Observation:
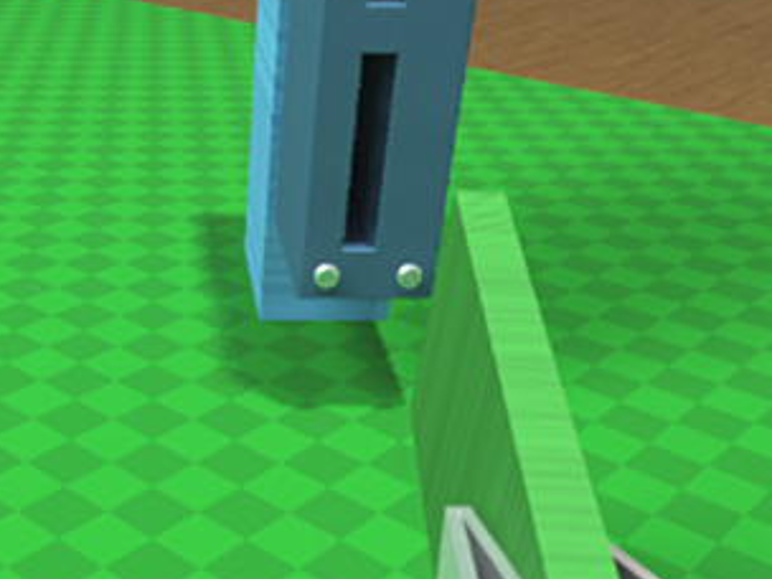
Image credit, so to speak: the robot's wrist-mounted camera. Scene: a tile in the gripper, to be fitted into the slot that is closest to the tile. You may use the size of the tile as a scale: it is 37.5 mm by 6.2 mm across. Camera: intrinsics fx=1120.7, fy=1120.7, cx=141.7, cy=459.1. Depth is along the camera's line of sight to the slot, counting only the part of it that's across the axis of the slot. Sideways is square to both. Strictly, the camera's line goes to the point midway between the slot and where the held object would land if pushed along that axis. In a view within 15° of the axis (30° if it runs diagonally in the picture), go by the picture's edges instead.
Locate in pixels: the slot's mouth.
(369, 156)
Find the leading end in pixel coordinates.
(452, 309)
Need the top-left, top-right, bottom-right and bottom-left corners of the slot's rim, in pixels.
(362, 54), (398, 54), (375, 250), (342, 250)
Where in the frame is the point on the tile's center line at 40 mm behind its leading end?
(495, 516)
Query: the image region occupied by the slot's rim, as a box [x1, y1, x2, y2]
[342, 54, 398, 250]
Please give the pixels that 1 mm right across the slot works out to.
5.5
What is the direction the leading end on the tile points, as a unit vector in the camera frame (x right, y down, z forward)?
[0.08, -0.69, 0.72]
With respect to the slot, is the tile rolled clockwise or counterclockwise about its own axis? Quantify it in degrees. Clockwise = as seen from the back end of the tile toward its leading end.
0°
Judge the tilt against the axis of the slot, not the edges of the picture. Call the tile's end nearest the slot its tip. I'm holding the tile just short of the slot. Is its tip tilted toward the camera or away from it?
Toward the camera.
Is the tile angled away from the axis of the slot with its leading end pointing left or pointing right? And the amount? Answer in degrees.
Right, 10°
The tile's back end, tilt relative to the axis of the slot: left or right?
Left
